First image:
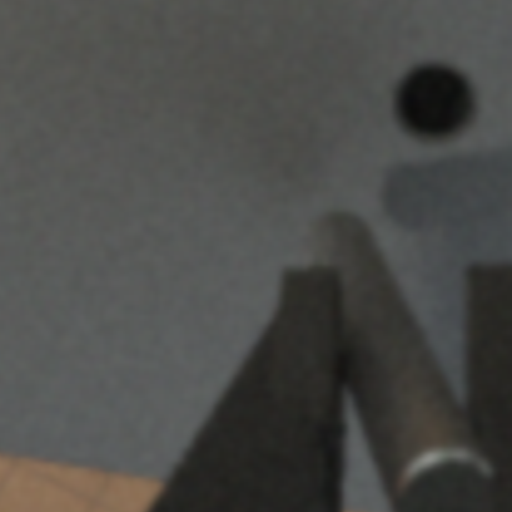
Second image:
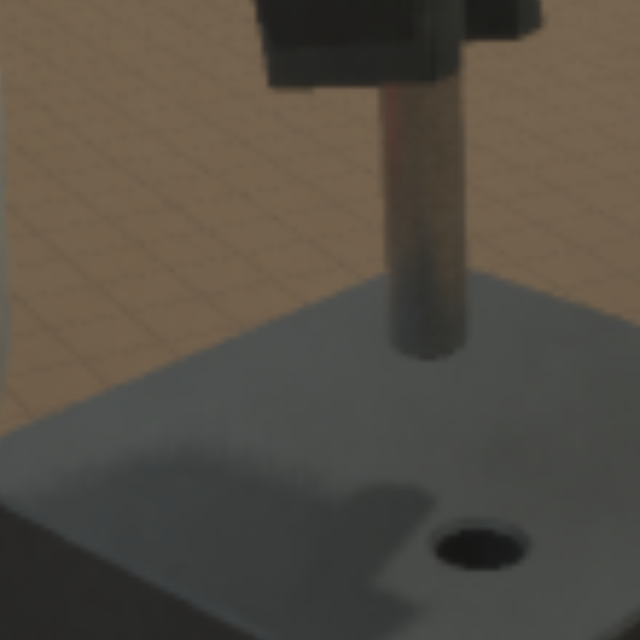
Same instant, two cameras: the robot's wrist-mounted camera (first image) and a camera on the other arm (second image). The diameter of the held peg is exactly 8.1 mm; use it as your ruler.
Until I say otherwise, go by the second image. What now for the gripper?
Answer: Swing the held peg's tail end 2 deg right and 10 deg farther from the camera, pivoting on its tip. Move the held peg 0.53 cm right and 1.51 cm closer to the camera. Then push it straight in.
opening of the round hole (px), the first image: (435, 103)
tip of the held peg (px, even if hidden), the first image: (337, 246)
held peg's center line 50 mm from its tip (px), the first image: (416, 430)
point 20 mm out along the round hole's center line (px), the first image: (437, 156)
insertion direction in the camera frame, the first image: [-0.02, -0.17, 0.99]
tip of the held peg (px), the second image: (428, 339)
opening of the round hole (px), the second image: (479, 543)
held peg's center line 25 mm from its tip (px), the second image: (421, 118)
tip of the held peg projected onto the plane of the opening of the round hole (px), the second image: (426, 466)
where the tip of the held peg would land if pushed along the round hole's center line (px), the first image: (343, 203)
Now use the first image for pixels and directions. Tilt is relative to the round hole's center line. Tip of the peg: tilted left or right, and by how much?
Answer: Left by 10°
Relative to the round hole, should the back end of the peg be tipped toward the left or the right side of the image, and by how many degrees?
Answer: Toward the left side, 10 degrees
